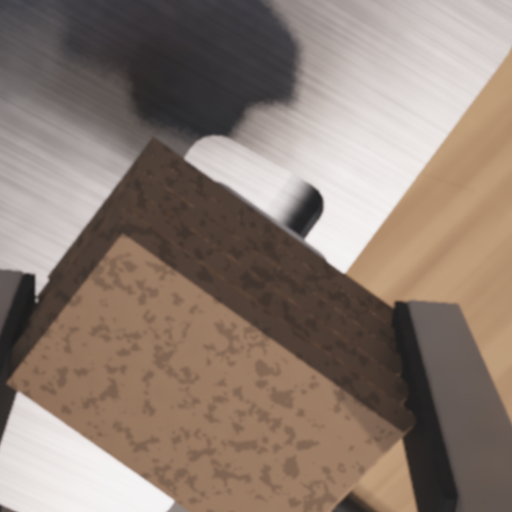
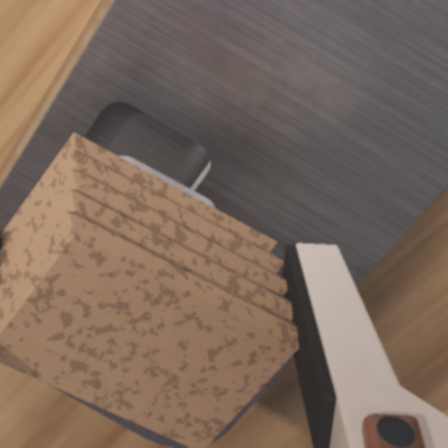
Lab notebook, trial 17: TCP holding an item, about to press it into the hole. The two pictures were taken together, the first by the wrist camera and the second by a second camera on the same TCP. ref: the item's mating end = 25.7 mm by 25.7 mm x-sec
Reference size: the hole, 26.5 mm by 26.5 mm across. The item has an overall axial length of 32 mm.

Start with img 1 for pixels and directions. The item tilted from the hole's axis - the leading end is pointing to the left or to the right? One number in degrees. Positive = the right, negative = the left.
9
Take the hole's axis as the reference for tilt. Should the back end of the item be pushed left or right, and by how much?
Right, 9°
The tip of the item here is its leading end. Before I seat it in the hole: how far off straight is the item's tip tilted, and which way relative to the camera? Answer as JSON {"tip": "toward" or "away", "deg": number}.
{"tip": "away", "deg": 4}
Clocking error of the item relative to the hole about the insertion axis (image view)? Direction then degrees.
CW 3 deg
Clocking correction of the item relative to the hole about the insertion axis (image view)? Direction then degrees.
CCW 3 deg
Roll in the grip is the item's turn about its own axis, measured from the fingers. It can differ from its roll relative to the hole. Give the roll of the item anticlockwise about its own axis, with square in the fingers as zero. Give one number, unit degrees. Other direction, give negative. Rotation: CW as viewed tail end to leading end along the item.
-32
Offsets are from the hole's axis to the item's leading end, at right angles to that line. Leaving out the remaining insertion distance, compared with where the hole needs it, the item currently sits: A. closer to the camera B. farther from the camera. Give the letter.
A
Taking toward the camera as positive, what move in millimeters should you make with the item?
-1.4 mm
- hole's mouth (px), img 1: (230, 221)
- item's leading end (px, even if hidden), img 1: (226, 272)
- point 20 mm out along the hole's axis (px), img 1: (239, 289)
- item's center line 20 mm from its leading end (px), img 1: (210, 349)
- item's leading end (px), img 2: (133, 222)
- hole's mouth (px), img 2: (134, 170)
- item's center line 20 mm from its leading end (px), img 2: (138, 296)
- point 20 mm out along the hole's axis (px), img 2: (122, 225)
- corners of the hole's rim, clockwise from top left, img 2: (112, 93), (219, 156), (156, 242), (54, 183)
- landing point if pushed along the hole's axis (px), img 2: (143, 175)
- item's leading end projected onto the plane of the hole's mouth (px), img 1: (220, 215)
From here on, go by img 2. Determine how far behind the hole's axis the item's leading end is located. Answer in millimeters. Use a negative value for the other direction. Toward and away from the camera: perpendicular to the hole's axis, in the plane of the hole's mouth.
0.8
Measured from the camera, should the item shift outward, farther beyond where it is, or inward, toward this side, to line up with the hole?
Inward
